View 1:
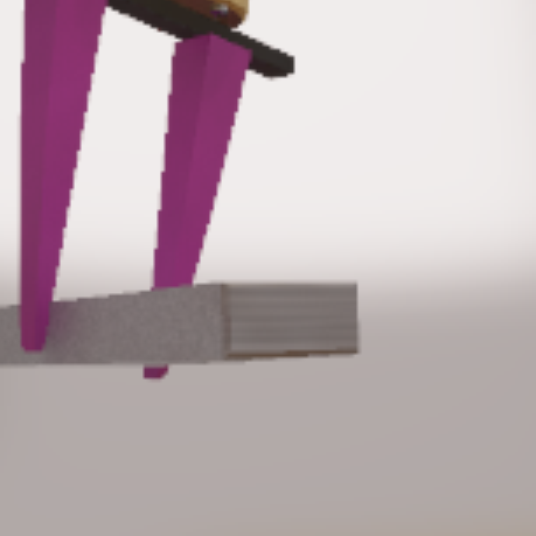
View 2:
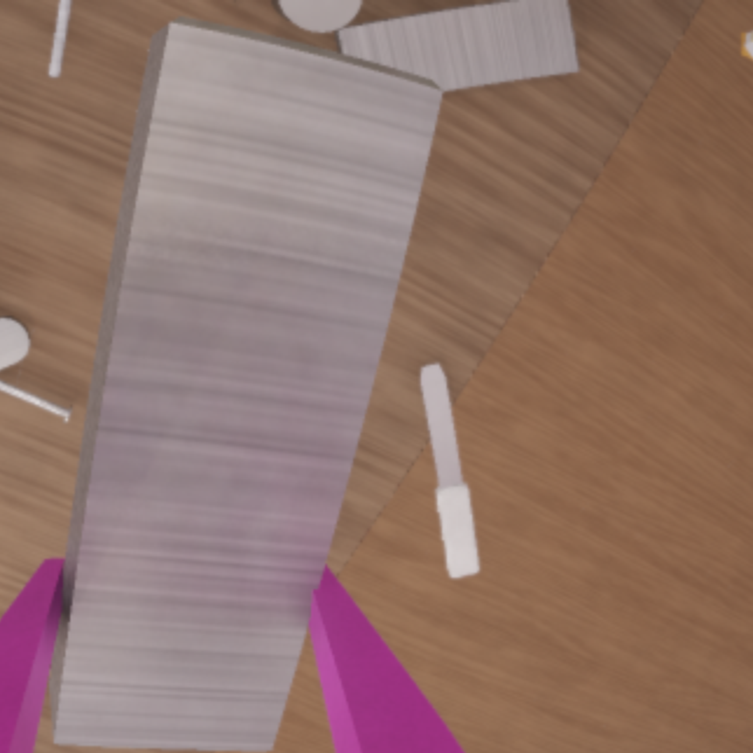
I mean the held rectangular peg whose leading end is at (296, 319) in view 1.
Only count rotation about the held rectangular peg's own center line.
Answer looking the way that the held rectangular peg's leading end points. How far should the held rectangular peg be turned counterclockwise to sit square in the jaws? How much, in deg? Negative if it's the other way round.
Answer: 10
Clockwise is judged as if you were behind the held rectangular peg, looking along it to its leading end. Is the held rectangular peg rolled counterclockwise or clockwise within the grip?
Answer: clockwise
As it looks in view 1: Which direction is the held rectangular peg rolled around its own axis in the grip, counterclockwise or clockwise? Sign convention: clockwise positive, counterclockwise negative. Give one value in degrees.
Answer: -10
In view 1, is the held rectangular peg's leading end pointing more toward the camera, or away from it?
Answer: toward
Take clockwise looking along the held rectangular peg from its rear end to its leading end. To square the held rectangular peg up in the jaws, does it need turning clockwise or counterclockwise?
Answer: counterclockwise
